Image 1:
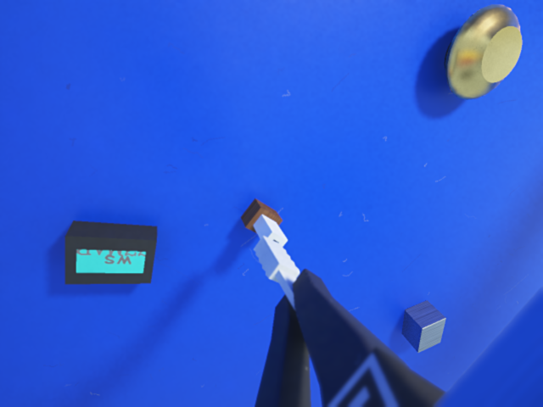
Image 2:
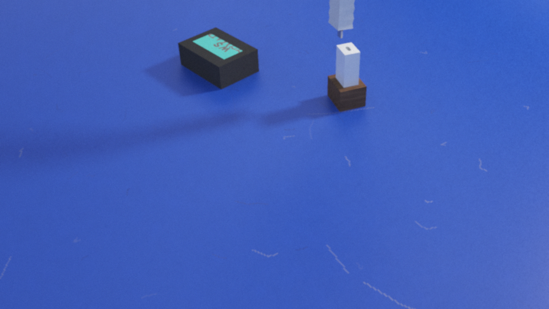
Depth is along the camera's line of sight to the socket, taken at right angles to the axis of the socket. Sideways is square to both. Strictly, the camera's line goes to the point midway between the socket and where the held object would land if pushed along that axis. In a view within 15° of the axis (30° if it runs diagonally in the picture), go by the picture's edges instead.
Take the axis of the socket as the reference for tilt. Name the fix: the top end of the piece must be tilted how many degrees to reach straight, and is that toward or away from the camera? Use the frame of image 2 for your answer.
4.8 degrees toward the camera
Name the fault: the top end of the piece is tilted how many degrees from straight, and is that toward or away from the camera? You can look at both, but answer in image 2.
4.8 degrees away from the camera
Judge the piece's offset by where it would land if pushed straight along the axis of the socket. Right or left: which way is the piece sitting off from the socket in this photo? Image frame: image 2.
left
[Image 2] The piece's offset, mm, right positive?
-4.8 mm
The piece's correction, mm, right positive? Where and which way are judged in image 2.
4.8 mm
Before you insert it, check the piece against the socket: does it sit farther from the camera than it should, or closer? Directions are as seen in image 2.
Farther
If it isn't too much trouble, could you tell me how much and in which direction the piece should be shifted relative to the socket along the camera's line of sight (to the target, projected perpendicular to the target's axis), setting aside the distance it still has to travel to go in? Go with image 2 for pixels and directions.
7.3 mm toward the camera
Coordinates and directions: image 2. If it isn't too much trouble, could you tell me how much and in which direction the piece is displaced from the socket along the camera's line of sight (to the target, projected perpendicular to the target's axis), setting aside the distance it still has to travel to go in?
7.3 mm away from the camera
